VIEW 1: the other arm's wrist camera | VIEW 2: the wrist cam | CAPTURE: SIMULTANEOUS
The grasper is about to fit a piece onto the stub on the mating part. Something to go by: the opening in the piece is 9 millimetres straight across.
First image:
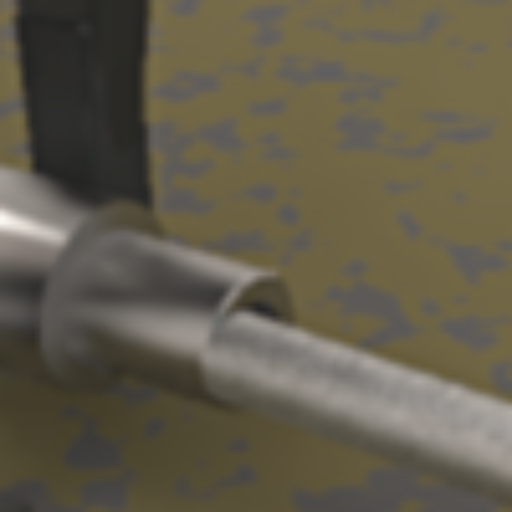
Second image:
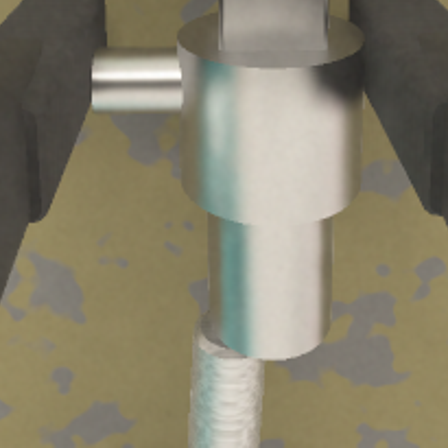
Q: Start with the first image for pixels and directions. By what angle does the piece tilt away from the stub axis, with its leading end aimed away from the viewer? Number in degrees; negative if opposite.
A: 3

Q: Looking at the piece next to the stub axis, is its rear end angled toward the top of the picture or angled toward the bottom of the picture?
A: down

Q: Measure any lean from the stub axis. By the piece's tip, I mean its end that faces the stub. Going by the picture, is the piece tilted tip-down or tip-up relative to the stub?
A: tip-up

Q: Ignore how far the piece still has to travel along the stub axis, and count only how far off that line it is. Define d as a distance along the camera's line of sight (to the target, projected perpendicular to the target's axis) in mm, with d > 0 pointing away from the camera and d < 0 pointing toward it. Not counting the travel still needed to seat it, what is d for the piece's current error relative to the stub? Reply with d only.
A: 5
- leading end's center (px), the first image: (253, 343)
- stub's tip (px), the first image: (226, 352)
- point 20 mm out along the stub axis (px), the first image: (75, 298)
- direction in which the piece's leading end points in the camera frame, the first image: [0.88, 0.25, -0.40]
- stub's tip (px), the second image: (230, 326)
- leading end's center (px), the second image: (269, 315)
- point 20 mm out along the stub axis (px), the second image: (239, 169)
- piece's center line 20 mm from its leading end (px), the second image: (269, 160)
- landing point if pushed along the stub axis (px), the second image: (269, 319)
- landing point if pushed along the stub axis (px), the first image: (258, 344)
